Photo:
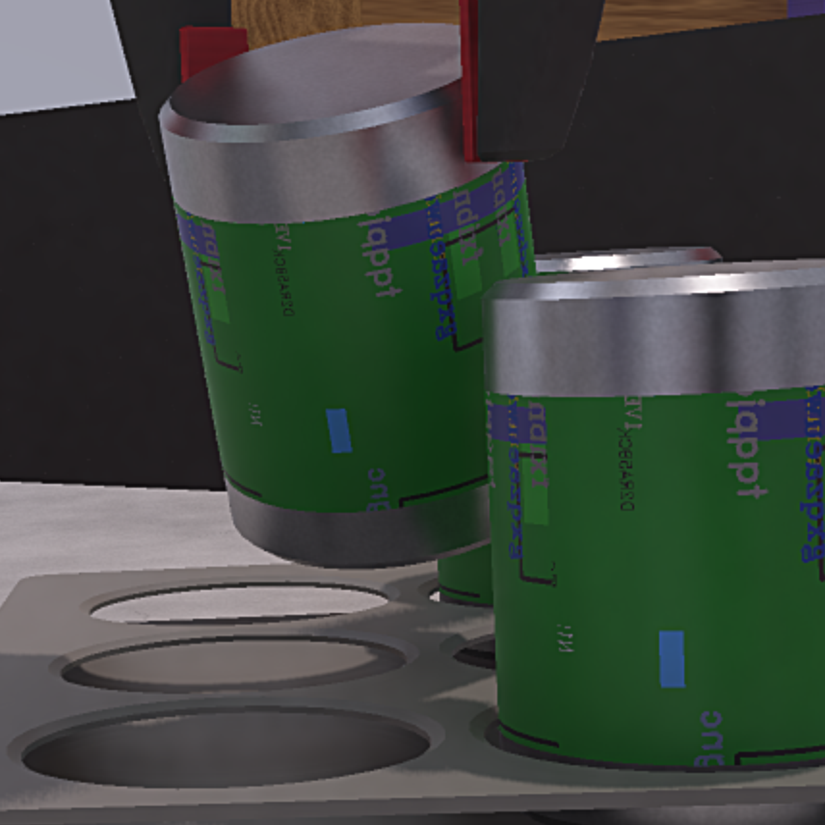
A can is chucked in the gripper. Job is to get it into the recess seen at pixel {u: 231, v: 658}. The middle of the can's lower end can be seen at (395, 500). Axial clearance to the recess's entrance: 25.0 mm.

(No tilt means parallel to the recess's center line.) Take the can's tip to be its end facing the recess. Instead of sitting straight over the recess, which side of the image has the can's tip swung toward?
Right
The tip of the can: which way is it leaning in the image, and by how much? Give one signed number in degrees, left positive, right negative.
-6°
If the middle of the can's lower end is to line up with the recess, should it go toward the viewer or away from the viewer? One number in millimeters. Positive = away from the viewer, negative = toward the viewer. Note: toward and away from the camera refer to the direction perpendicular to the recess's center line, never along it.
1
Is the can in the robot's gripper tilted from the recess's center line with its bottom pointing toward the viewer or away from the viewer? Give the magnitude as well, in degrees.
18° away
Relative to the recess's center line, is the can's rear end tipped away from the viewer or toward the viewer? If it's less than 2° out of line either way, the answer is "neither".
toward
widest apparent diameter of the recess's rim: 346 px
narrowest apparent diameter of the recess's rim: 60 px
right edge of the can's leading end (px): (548, 478)
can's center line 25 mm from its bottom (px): (373, 358)
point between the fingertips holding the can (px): (352, 174)
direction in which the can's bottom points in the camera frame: [0.22, 0.90, 0.39]
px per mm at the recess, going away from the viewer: 1.1
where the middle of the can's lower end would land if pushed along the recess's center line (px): (402, 652)
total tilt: 19°
